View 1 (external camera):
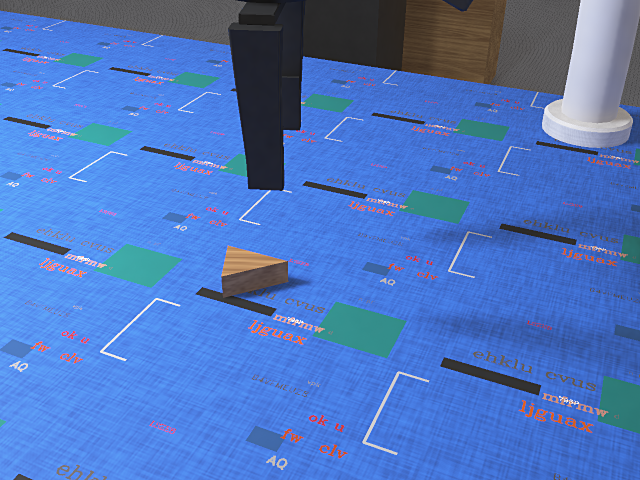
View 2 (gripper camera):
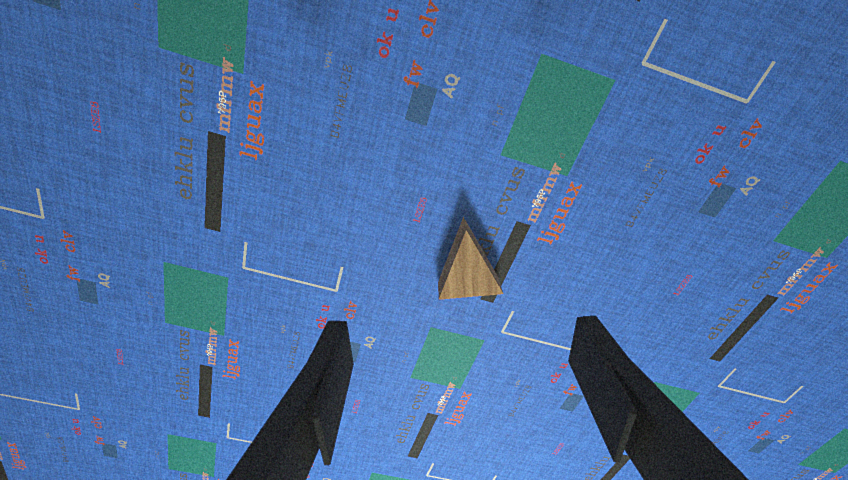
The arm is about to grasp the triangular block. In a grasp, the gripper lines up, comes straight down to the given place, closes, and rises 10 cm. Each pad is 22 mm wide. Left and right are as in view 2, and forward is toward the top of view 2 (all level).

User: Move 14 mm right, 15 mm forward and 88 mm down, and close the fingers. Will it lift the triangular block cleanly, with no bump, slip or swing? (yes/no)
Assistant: yes

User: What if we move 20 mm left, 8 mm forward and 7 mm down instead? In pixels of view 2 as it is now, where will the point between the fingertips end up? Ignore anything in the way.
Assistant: [407, 311]

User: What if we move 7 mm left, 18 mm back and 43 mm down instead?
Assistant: [438, 308]

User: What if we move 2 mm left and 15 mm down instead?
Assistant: [453, 315]

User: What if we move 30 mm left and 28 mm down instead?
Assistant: [388, 296]

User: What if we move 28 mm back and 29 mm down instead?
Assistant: [453, 342]

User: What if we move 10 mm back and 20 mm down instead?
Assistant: [455, 327]

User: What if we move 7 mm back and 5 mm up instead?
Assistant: [461, 364]

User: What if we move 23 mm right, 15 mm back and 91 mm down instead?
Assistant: [484, 255]
